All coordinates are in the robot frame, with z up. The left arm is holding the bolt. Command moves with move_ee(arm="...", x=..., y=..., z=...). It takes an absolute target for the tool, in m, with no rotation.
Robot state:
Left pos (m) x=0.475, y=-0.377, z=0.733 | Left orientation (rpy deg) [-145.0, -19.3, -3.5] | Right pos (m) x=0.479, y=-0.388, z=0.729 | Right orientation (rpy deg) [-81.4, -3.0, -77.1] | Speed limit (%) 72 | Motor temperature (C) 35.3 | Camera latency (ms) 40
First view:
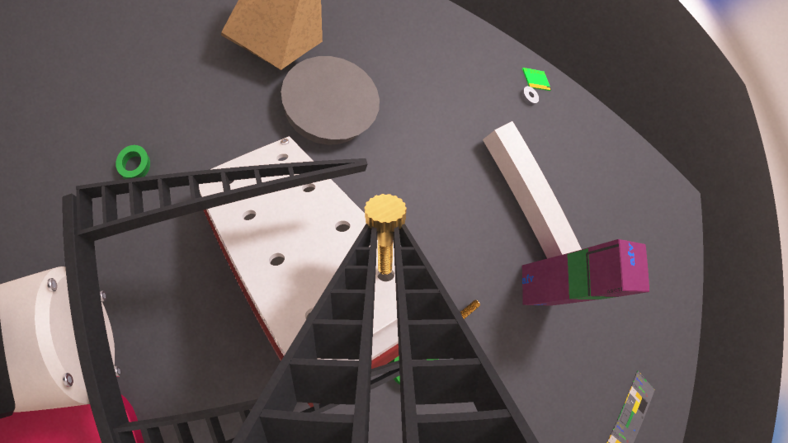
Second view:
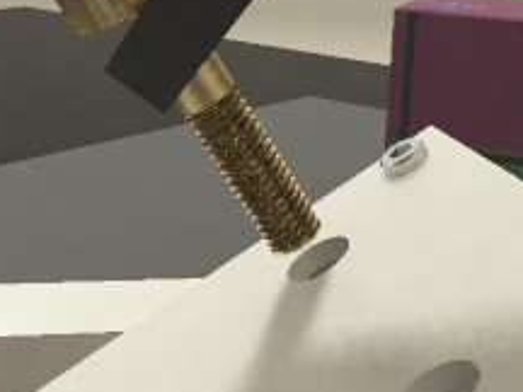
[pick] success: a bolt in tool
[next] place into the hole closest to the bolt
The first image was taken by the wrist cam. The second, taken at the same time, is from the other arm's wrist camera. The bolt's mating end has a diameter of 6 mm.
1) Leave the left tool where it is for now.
move_ee(arm="left", x=0.475, y=-0.377, z=0.733)
